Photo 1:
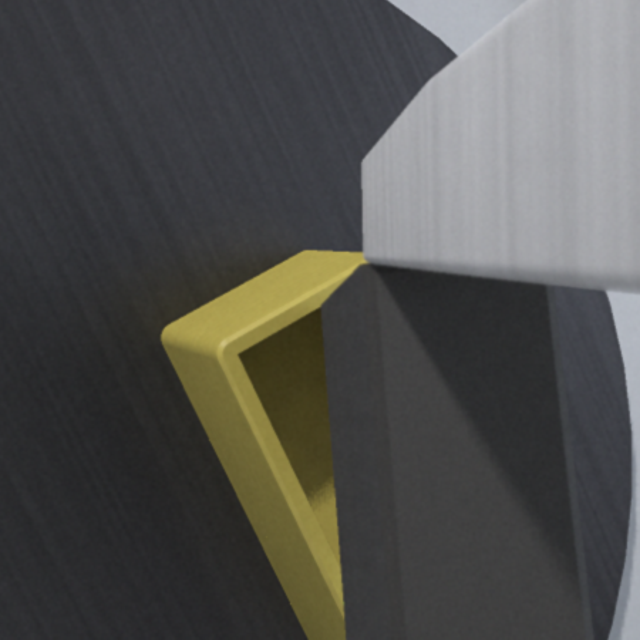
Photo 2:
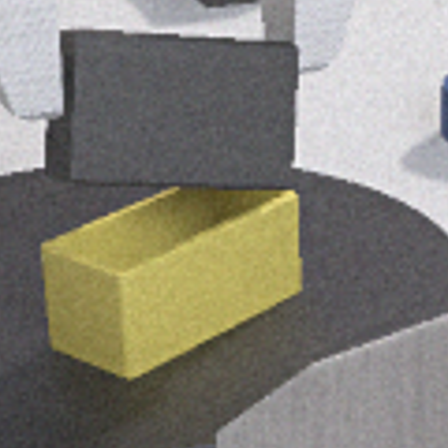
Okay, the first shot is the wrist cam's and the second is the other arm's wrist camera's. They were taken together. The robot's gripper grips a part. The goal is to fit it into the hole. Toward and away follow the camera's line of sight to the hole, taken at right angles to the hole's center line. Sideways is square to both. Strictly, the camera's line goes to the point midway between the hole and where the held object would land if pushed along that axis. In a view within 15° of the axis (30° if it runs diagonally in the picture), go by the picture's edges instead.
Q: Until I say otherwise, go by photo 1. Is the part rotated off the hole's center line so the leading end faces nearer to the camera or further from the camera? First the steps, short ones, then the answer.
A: Leading end at x=415, y=502
20 mm back along its center line: x=470, y=506
If it were straight, that would be at x=537, y=554
The difference has a component of 71.2 px nearer to the camera
At about 10.94 px/mm, that's 71.2 / 10.94 = 6.5 mm
Its rear end leans asin(6.5 / 20) = 19° that way, so its leading end points further from the camera
Final answer: Further
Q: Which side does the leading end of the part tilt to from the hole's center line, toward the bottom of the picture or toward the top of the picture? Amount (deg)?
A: 4 degrees down
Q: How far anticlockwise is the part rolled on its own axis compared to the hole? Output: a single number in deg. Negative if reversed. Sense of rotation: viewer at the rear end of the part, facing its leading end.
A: -25
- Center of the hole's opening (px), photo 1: x=392, y=488
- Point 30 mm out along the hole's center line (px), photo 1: x=576, y=565
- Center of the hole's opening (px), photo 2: x=172, y=218
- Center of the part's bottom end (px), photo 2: x=168, y=185
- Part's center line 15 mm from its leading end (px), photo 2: x=172, y=92
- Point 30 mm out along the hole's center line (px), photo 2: x=161, y=39
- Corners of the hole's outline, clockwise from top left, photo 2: x=51, y=244, x=216, y=173, x=286, y=193, x=122, y=269
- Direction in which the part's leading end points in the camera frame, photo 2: [-0.05, 0.99, 0.09]
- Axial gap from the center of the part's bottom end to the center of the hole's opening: 5.5 mm
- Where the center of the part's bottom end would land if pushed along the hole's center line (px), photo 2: x=170, y=217
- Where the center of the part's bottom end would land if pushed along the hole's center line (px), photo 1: x=388, y=491
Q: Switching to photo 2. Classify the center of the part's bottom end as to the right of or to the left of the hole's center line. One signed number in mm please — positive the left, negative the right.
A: 0.4
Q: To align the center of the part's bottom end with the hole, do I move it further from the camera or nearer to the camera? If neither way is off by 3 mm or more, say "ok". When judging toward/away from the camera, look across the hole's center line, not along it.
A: ok
